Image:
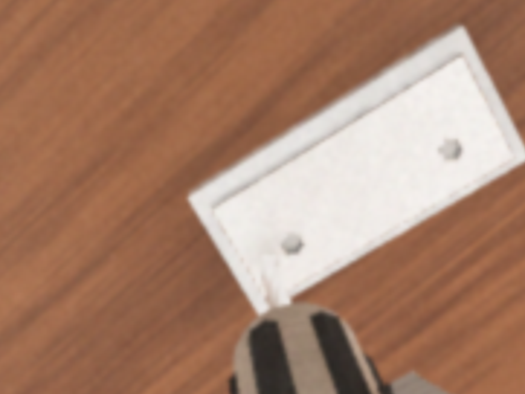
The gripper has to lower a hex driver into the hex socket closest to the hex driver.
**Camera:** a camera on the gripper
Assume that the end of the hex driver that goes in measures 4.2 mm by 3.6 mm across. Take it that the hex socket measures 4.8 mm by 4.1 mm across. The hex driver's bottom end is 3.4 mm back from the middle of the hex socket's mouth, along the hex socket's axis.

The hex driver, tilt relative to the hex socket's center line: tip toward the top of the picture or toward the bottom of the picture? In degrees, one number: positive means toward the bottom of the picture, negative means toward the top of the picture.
0
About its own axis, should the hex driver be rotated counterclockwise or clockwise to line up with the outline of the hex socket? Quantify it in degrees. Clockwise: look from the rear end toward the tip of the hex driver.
Unclear from this view: probably between 25° clockwise and 10° counterclockwise. I'd look again from closer, or from another side.
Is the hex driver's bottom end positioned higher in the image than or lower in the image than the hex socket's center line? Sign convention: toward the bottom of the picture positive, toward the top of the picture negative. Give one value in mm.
+3.2
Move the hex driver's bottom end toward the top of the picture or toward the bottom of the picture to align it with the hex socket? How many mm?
up, 3.2 mm
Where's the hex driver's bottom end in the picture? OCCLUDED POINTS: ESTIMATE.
x=267, y=262
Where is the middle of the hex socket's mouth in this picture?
x=292, y=244
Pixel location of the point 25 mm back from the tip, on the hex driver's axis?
x=276, y=295
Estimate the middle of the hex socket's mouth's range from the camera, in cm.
25.9 cm
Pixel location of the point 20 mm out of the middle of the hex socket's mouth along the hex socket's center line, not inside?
x=301, y=267
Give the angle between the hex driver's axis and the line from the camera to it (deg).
15°
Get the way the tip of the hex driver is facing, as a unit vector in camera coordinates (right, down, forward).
[0.07, -0.40, 0.91]
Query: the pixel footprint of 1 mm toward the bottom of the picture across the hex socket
4.7
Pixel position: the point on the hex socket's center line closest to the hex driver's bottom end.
x=293, y=247
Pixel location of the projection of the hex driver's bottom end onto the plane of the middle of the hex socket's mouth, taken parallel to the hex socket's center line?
x=266, y=258
